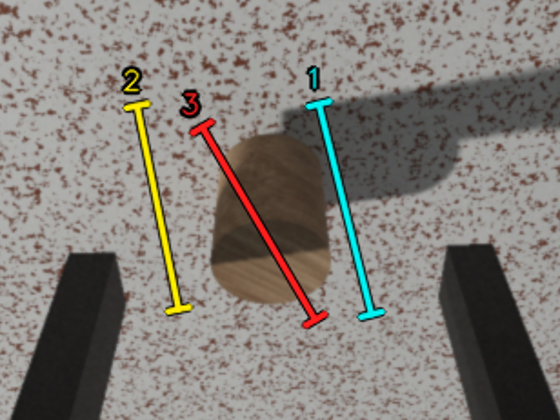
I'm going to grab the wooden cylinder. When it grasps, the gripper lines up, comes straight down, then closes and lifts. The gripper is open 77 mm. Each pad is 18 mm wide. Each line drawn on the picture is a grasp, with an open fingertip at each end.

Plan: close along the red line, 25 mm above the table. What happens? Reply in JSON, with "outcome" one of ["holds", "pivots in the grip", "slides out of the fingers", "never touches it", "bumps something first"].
{"outcome": "holds"}
